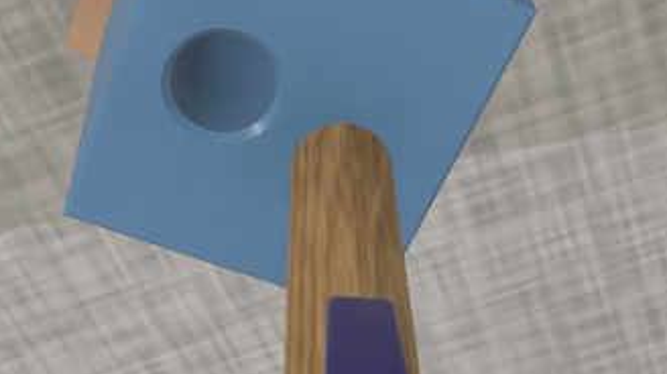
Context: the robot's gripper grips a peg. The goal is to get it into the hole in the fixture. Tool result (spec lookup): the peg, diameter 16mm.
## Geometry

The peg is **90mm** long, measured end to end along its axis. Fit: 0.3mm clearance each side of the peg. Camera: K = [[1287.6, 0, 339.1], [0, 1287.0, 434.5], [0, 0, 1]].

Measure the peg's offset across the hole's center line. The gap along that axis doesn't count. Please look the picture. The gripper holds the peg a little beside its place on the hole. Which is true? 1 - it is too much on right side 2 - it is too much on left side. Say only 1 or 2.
1
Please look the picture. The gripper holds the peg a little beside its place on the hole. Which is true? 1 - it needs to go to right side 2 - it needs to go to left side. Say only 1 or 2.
2
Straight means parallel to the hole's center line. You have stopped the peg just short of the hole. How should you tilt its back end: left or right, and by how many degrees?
Right, 2°
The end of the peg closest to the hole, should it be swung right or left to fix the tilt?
It should be swung left.
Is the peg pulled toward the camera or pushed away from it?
pushed
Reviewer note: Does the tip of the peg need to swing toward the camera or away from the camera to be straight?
The tip needs to swing 7° toward the camera.
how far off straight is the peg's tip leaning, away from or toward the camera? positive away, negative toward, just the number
+7°
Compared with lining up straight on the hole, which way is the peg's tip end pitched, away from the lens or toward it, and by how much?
Away from the lens, 7°
